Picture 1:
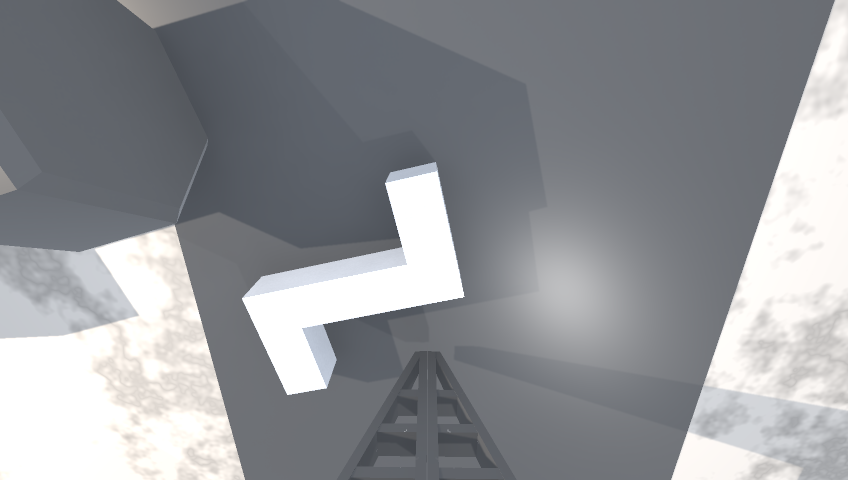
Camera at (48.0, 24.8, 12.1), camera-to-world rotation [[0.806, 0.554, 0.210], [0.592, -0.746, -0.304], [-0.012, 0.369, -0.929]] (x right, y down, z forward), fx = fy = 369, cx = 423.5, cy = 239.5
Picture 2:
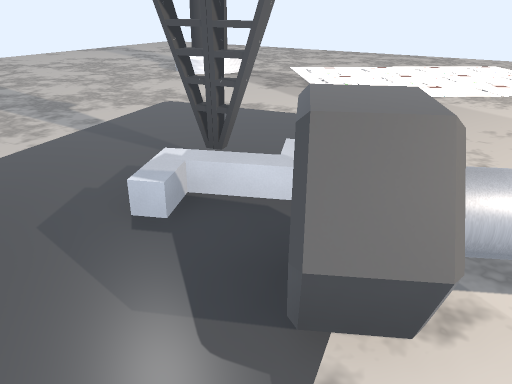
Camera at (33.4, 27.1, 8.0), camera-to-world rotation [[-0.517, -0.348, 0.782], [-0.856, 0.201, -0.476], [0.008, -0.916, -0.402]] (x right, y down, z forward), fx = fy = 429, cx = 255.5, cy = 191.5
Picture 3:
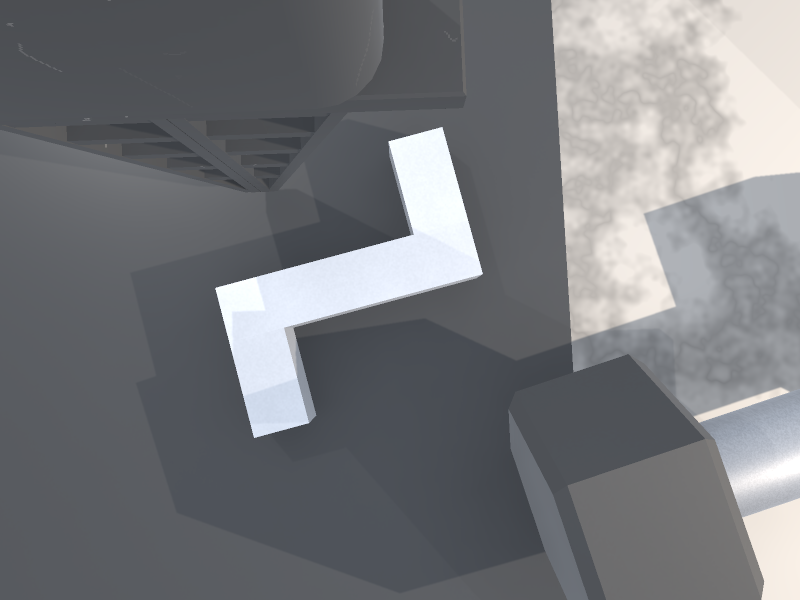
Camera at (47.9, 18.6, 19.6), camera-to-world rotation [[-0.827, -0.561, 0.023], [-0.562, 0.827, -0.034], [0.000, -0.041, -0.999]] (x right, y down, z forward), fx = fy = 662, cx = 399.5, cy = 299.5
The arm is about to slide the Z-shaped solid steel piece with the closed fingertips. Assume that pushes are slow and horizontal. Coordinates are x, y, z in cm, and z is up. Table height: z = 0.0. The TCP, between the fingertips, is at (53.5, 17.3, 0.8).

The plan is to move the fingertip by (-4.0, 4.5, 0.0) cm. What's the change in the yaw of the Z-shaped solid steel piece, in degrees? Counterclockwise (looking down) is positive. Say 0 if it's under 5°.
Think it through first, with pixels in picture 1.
The push goes from (427, 358) to (410, 204).
In picture 1, it goes mostly up.
The center of mass is at (356, 286).
The push's line passes right of the center of mass.
Pushing up, right of the center of mass, turns it counterclockwise.
Answer: 39

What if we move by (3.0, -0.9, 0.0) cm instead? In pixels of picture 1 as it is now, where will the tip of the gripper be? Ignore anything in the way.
(475, 409)
